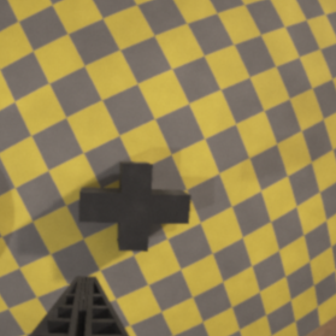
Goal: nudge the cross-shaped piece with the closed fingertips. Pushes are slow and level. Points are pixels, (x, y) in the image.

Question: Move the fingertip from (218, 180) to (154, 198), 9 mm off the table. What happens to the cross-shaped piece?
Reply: It slides along with almost no turn.
